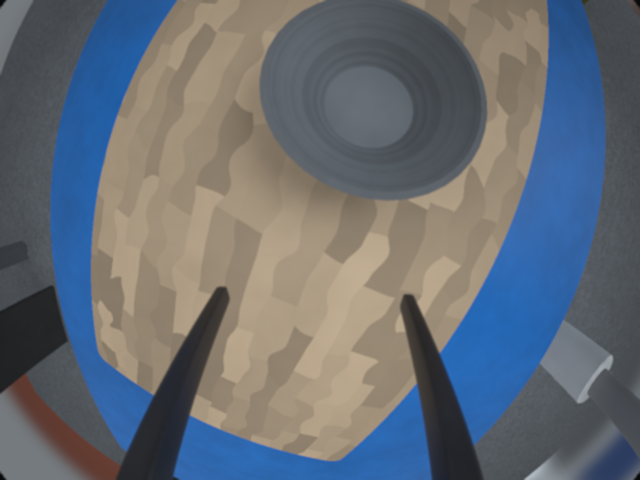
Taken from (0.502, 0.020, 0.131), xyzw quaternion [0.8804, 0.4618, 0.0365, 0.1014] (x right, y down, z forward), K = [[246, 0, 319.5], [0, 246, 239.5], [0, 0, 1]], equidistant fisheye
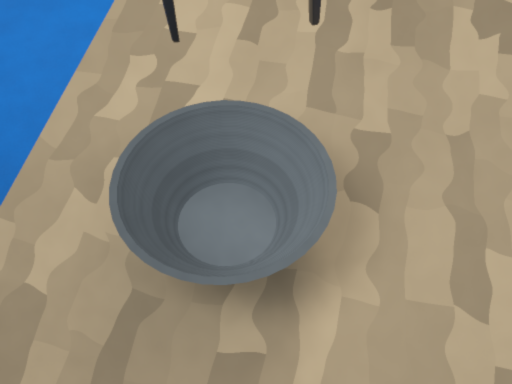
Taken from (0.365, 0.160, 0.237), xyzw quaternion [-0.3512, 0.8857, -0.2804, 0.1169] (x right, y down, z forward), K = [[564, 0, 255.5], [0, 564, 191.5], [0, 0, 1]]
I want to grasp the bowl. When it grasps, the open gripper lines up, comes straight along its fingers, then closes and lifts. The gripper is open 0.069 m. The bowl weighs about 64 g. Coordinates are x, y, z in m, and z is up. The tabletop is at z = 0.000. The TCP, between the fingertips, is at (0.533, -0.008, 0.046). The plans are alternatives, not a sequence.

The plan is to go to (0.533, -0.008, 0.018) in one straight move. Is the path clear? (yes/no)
yes

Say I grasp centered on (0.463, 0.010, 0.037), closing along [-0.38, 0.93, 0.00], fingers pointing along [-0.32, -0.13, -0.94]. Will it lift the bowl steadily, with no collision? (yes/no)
no

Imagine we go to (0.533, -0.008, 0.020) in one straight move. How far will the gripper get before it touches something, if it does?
All the way

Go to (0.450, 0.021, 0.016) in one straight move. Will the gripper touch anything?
Yes
